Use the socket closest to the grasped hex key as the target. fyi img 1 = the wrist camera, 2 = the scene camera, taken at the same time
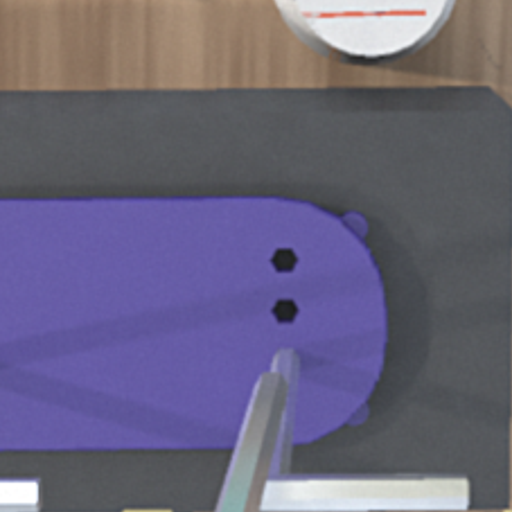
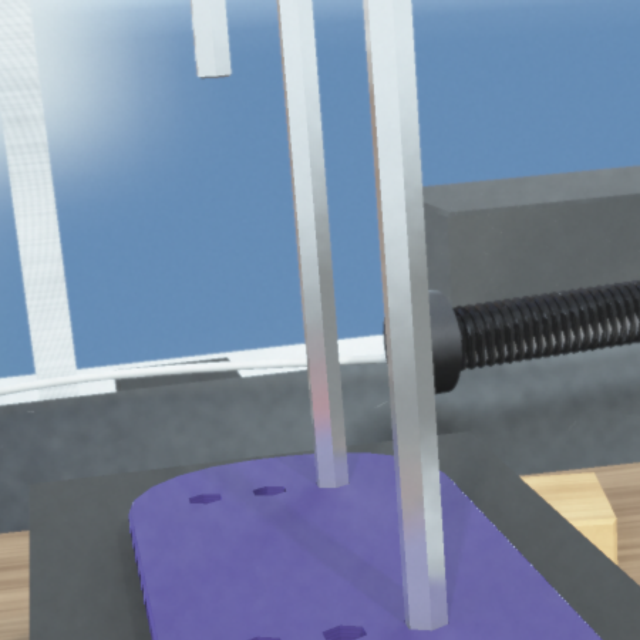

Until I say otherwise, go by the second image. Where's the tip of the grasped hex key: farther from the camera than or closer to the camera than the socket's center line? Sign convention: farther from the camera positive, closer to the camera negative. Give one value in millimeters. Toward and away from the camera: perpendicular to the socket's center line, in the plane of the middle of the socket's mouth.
-0.2
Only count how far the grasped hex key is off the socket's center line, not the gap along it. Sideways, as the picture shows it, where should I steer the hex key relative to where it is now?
Further right
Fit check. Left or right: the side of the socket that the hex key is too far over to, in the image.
Left
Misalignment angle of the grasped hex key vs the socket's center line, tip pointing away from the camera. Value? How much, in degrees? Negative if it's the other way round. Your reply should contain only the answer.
2.0
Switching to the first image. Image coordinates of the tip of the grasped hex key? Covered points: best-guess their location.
[272, 385]
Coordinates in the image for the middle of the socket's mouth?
[285, 311]
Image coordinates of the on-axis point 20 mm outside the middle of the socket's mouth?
[281, 340]
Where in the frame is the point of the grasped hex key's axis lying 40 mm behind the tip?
[243, 488]
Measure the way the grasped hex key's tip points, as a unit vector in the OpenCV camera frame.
[0.04, -0.22, 0.98]
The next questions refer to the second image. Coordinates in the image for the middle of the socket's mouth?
[269, 490]
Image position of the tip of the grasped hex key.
[214, 77]
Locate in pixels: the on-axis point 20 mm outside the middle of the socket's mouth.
[255, 341]
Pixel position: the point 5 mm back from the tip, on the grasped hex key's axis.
[210, 34]
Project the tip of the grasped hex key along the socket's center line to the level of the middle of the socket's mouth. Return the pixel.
[253, 492]
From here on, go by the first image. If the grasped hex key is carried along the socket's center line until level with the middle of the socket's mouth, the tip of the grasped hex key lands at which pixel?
[285, 298]
